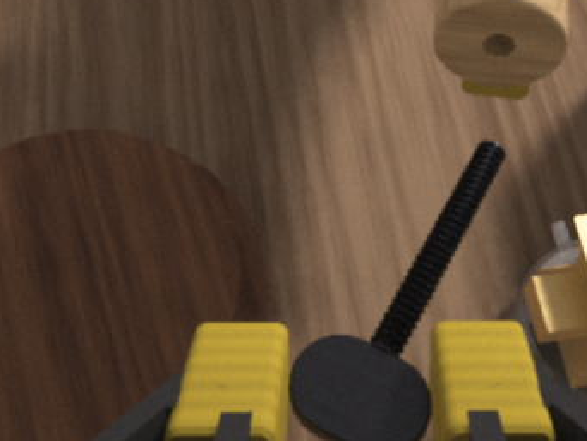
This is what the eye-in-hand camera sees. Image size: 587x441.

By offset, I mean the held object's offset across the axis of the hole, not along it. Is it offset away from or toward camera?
Away
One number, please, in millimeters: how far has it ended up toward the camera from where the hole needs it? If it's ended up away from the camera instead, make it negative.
-1.1 mm
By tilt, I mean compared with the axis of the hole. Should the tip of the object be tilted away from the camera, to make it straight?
No
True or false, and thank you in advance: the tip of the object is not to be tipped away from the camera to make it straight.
True
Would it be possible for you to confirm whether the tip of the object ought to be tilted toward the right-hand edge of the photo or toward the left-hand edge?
It ought to be tilted toward the left-hand edge.
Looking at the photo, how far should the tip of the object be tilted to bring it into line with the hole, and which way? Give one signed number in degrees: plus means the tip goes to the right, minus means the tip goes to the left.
-19°
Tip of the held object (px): [492, 149]
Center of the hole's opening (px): [499, 46]
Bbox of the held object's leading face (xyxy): [478, 139, 506, 160]
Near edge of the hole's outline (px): [499, 35]
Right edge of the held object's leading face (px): [506, 154]
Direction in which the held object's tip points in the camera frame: [0.46, -0.67, 0.58]
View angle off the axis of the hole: 49°
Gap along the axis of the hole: 17.0 mm
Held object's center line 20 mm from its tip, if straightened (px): [483, 290]
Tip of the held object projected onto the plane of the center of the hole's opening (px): [498, 51]
